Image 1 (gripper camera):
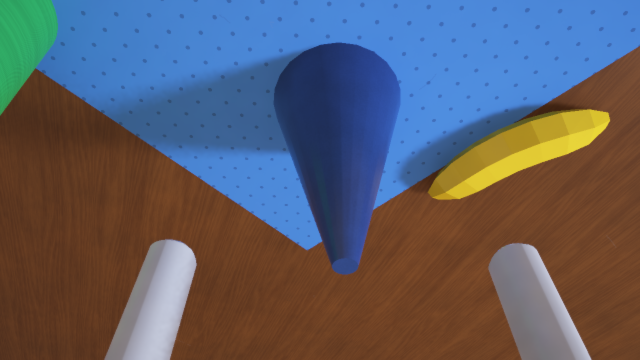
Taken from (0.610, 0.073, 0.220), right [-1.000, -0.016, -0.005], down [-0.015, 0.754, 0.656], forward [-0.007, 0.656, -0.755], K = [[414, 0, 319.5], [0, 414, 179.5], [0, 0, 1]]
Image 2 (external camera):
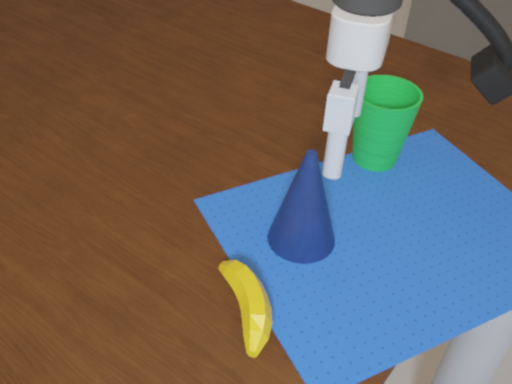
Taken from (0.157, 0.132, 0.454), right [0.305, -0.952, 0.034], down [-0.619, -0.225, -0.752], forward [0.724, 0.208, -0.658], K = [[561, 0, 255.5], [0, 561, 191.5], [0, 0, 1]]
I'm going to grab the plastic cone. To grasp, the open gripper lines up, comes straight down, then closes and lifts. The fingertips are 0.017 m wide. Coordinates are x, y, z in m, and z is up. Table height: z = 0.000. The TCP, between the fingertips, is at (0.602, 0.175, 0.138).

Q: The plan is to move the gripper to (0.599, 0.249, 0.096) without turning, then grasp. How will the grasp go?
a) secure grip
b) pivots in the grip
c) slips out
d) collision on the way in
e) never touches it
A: e
